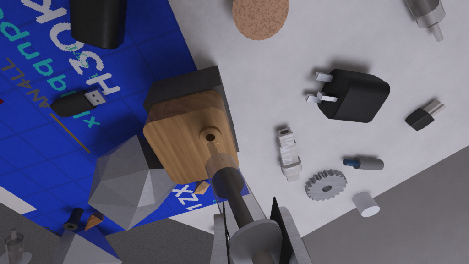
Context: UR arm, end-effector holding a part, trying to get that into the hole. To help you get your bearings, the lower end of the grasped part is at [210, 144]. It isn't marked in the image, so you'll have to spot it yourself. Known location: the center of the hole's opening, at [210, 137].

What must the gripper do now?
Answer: Tilt the part's rear end 11° left and 9° to the far side, pivoting on its tip. Shift the part 1.6 mm to the near side. Then guide it straight in.
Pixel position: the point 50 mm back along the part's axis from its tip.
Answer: [234, 197]
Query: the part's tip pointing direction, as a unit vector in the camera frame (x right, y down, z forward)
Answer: [-0.32, -0.45, 0.84]
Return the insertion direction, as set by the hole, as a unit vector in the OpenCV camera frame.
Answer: [-0.12, -0.59, 0.80]
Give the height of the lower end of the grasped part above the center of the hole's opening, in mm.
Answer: 4.8 mm
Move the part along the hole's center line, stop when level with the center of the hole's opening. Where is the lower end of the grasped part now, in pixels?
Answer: [210, 139]
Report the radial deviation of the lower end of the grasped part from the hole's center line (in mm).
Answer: 1.6 mm
